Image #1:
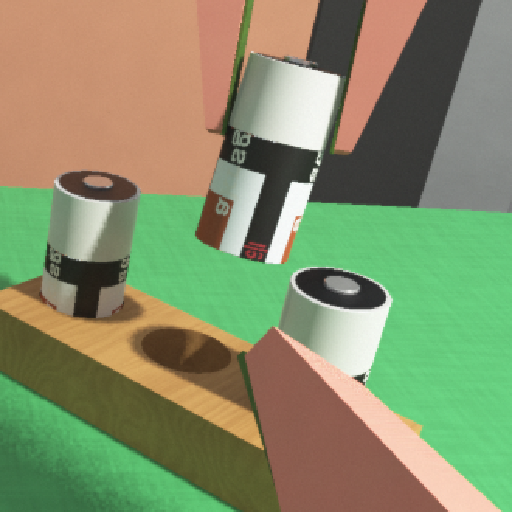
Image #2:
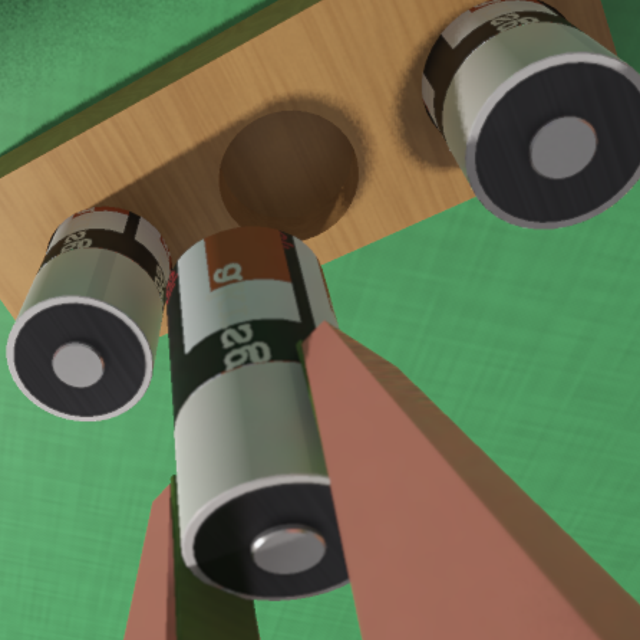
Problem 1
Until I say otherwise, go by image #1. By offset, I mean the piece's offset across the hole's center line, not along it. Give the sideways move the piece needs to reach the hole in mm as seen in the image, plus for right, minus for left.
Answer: -8.9 mm
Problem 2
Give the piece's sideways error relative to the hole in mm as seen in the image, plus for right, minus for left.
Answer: +8.9 mm
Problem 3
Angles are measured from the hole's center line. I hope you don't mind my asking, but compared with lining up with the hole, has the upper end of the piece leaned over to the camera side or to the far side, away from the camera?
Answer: Far side
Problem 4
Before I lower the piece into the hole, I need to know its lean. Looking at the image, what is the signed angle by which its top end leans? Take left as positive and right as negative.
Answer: -5°
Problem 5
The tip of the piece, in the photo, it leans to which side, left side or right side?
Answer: left
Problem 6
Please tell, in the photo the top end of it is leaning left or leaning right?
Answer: right
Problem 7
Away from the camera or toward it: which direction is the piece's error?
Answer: Toward the camera.
